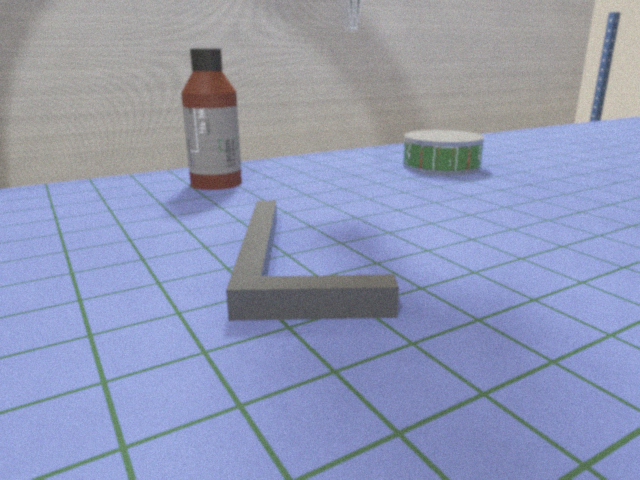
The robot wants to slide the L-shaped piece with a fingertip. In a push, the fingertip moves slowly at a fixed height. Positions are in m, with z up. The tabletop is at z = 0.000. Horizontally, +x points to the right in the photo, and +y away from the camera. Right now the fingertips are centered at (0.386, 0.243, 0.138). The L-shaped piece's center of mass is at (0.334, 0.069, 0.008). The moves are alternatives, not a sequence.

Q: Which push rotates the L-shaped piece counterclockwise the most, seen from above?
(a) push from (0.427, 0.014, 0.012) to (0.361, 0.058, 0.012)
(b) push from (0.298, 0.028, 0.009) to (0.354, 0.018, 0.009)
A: (b)

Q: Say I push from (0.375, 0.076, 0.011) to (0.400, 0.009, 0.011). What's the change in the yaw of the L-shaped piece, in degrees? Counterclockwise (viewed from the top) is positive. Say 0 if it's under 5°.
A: -10

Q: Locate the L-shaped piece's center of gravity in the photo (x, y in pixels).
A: (275, 259)

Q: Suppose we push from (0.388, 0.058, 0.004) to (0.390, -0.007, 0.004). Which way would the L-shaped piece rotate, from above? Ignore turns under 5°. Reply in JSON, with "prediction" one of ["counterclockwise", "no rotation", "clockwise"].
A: {"prediction": "clockwise"}

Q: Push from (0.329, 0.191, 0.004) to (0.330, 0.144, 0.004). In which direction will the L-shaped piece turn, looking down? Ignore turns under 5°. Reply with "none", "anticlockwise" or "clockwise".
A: none

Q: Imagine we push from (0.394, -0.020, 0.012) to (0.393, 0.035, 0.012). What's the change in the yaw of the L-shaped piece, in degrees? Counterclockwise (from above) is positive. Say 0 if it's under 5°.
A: 13

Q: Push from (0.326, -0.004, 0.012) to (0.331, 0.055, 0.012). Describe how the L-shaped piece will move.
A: It slides along with almost no turn.

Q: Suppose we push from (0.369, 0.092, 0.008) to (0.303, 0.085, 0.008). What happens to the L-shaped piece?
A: It slides, and turns counterclockwise by about 20° (seen from above).

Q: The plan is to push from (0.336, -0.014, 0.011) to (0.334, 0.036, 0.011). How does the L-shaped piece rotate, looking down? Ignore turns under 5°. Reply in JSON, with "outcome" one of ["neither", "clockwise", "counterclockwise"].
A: {"outcome": "neither"}

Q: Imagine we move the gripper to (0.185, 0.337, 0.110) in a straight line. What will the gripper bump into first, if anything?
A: The bottle
